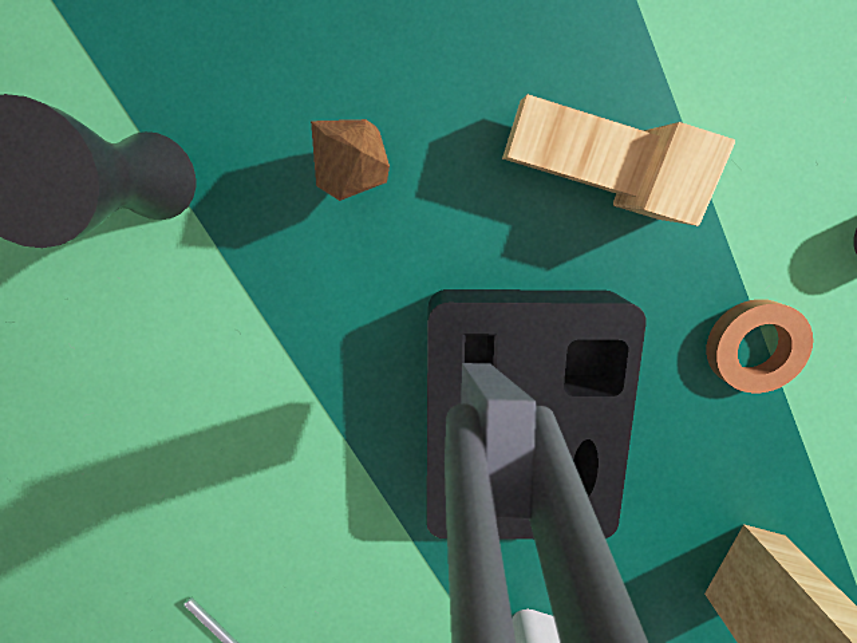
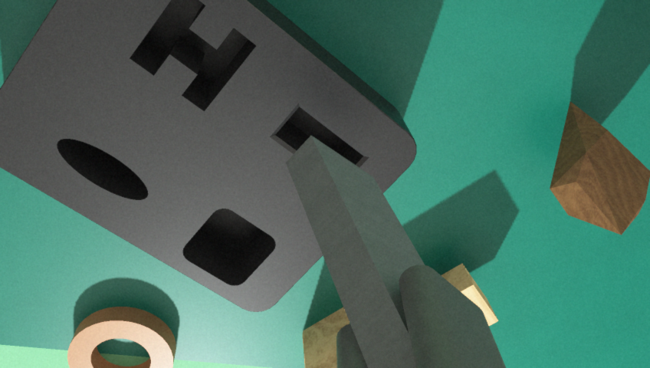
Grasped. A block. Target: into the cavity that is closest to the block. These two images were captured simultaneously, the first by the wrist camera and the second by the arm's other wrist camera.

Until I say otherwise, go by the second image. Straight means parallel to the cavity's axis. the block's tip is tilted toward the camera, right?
yes
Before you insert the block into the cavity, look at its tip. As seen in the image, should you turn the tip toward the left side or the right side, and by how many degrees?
The right side, 9 degrees
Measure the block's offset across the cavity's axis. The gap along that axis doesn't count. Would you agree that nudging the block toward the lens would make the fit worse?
Yes
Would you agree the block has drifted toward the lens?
Yes
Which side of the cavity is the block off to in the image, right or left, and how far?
Right, 1.8 mm
